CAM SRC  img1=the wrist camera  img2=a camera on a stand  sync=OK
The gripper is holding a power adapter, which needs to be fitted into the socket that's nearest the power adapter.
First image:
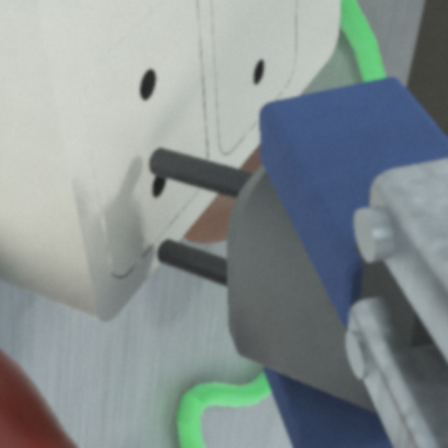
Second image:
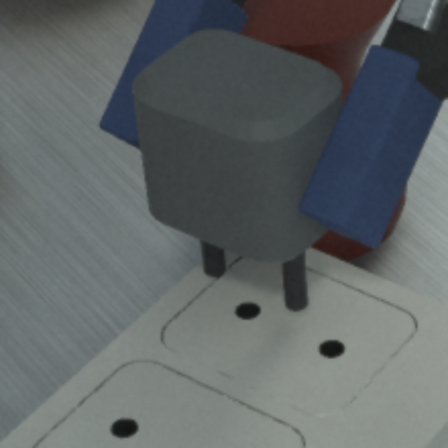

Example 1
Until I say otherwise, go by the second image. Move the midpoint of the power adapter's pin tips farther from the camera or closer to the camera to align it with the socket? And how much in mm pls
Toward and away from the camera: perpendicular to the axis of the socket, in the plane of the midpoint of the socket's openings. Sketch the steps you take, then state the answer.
The second image: tip at [255, 288], socket at [289, 329]
The first image: tip at [158, 206], socket at [153, 136]
Let g be the gap along the axis, d the offset away from the second image's camera, and s the offset to the right in the second image
s ≈ -5.7 mm
In the second image it looks 8.2 mm out along the axis: 0.73 g + 0.68 d + 0.01 s = 8.2
In the first image it looks 10.8 mm across the axis (down is positive): 0.98 d - 0.2 s = 10.8
Solving: g = 2.1 mm, d = 9.9 mm
So: Closer, 9.9 mm
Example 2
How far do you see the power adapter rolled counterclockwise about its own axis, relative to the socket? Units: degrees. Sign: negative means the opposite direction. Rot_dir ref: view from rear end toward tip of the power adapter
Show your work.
Across its tip, its midline runs from [206, 267] to [305, 309]
Matched to the socket, that would run from [206, 267] to [305, 309]
So it's rolled about 0°
So: 0
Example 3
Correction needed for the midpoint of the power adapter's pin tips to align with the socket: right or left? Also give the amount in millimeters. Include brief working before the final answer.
Tip at [255, 288], socket at [289, 329]
Gap along the axis ≈ 2.1 mm
Pushed straight in, it lands at [256, 296]
Its miss has a component of 30.7 px left
Scale that way ≈ 5.39 px/mm
Offset = 30.7 / 5.39 = 5.7 mm
So: Right, 5.7 mm
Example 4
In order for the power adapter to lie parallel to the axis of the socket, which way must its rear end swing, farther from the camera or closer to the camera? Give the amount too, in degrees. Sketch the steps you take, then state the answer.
Tip at [255, 288]
30 mm back along its center line: [243, 157]
If it were straight, that would be at [245, 161]
The difference has a component of 3.2 px farther from the camera
At about 3.45 px/mm, that's 3.2 / 3.45 = 0.9 mm
Its rear end leans asin(0.9 / 30) = 2° that way, so its tip points closer to the camera
So: Closer, 2°
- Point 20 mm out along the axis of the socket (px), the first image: [278, 164]
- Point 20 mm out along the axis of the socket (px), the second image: [283, 246]
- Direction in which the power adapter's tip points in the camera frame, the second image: [0.02, 0.77, 0.64]
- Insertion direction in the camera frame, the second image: [0.00, 0.75, 0.66]
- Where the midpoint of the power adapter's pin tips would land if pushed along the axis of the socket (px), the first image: [146, 203]
